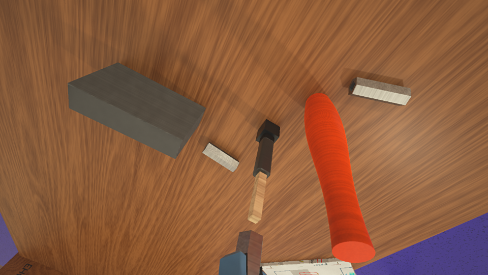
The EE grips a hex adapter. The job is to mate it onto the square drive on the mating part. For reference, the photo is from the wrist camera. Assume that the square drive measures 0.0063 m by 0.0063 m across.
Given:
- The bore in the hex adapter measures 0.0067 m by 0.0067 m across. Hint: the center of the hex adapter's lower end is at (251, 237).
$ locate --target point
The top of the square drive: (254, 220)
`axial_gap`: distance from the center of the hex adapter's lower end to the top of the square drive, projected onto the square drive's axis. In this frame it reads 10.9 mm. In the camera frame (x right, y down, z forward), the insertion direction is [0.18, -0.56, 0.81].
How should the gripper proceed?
It's lined up and straight, so push it straight on.
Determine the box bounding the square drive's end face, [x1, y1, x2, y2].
[248, 216, 260, 223]
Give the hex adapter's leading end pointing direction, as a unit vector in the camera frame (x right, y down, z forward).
[0.18, -0.56, 0.81]
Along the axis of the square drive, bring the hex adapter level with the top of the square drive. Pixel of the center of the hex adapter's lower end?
(253, 220)
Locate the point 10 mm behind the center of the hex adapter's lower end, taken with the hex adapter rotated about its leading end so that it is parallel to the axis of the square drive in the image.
(248, 255)
